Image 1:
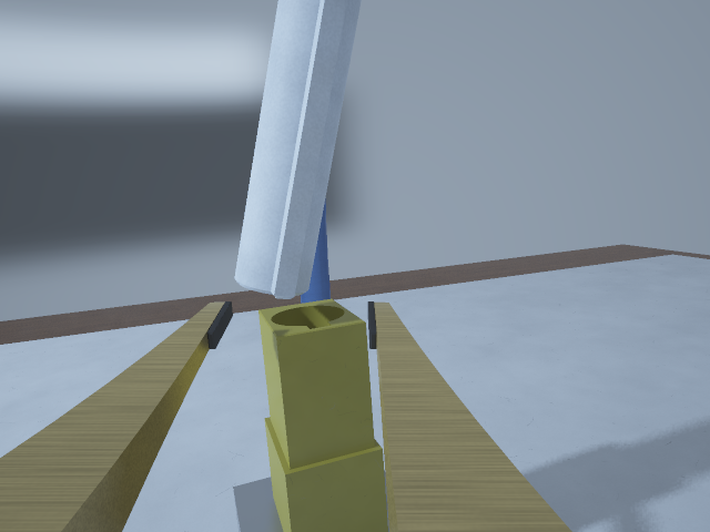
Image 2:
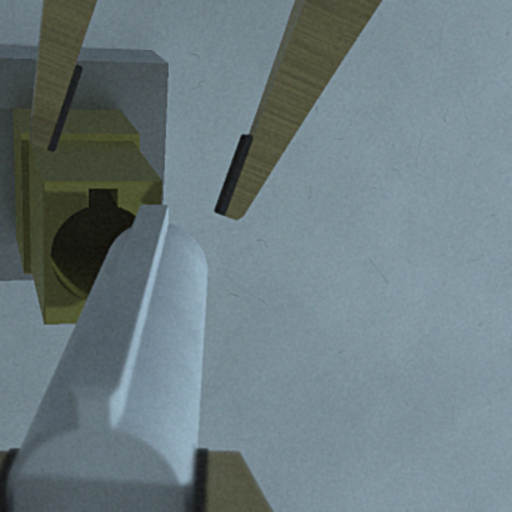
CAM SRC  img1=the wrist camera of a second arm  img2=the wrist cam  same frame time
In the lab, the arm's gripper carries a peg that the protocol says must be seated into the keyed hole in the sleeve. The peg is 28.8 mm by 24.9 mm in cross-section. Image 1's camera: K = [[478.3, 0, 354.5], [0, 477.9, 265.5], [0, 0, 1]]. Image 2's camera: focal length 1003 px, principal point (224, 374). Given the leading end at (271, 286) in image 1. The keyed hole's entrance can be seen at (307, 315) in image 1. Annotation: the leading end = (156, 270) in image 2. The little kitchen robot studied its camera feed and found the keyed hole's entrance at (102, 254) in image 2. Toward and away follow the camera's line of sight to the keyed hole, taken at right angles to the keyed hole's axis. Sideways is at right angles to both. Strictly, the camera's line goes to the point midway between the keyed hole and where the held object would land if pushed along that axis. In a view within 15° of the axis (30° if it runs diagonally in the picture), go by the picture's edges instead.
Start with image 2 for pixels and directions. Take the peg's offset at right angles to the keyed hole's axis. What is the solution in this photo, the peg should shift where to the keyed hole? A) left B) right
A

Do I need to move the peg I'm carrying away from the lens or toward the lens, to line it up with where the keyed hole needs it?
I need to move it toward the lens.

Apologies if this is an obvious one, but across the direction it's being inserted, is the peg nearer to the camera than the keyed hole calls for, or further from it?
further

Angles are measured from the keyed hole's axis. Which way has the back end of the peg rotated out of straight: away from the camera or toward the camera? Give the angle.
Toward the camera, 10.4°

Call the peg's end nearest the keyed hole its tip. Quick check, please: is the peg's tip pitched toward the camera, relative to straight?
No

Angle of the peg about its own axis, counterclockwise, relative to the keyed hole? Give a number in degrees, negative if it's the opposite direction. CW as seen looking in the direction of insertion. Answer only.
3.2

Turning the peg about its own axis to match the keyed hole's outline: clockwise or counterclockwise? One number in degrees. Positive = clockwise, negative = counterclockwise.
3.2
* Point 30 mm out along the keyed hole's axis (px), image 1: (300, 229)
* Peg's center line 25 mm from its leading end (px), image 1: (284, 213)
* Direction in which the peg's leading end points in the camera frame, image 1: [-0.19, 0.97, 0.15]
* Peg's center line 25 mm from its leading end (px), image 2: (149, 300)
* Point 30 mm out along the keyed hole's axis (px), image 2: (121, 298)
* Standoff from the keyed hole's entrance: 11.8 mm
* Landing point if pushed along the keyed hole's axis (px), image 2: (147, 255)
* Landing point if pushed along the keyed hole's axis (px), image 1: (275, 320)

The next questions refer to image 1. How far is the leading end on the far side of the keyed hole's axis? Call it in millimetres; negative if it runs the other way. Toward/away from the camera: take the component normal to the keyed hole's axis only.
-1.8
